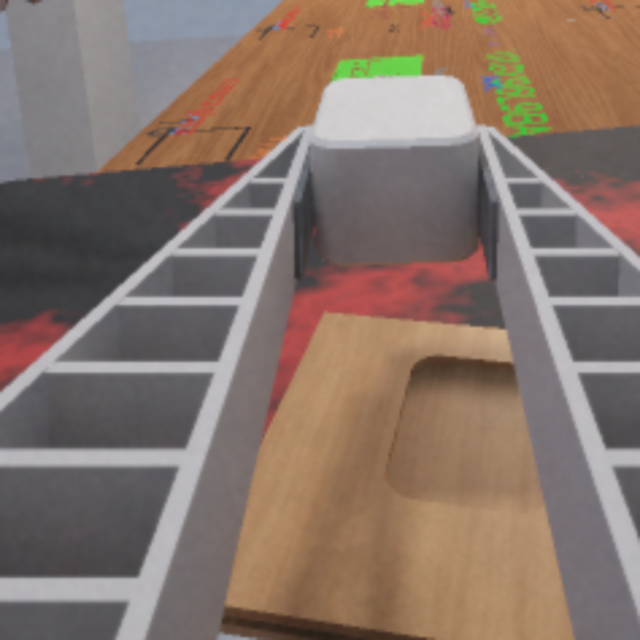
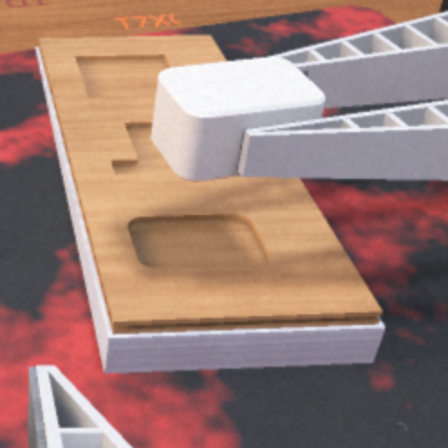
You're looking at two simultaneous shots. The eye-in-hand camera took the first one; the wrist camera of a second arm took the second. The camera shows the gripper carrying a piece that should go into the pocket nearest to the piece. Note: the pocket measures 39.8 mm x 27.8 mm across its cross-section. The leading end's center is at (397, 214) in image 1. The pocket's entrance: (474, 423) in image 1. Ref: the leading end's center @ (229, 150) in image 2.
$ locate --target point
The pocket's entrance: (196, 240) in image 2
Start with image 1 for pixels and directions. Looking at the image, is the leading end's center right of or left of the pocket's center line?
left

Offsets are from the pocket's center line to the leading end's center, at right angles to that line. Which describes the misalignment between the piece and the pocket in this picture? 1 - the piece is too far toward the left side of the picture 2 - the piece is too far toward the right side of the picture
1

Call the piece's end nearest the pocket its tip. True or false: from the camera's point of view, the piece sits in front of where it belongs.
False

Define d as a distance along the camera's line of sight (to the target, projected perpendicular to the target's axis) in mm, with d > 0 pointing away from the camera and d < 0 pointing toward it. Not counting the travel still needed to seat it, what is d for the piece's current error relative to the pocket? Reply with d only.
1.4

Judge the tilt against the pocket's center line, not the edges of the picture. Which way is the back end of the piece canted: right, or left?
It's canted left.

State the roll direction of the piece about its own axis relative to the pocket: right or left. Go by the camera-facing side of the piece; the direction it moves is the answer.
right
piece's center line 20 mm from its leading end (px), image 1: (393, 105)
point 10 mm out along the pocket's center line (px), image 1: (475, 374)
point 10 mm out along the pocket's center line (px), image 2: (201, 213)
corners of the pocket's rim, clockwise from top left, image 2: (124, 217), (248, 213), (274, 265), (141, 270)
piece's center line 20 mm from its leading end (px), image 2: (241, 84)
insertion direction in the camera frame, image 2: [-0.01, 0.82, 0.57]
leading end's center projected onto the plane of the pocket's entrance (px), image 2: (209, 268)
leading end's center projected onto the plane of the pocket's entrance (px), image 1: (397, 415)

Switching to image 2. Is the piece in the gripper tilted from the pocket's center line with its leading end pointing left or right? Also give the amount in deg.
left, 1°
